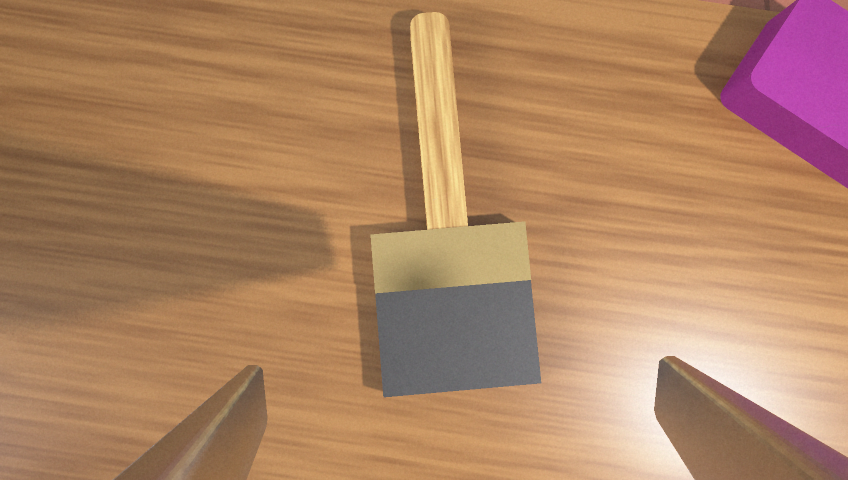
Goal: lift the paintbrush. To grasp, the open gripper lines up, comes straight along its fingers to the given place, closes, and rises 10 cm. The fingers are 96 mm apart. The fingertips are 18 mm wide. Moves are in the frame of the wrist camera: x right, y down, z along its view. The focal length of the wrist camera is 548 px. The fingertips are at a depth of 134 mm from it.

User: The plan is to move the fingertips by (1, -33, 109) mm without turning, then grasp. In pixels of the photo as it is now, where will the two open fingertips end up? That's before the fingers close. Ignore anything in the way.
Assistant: (339, 249) and (555, 245)

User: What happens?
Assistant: It's held firmly, and lifts cleanly.

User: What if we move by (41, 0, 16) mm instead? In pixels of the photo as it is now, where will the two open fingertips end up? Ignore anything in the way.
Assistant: (431, 378) and (780, 370)

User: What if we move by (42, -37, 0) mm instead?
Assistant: (438, 242) and (828, 234)

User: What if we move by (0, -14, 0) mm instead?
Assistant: (265, 336) and (656, 328)
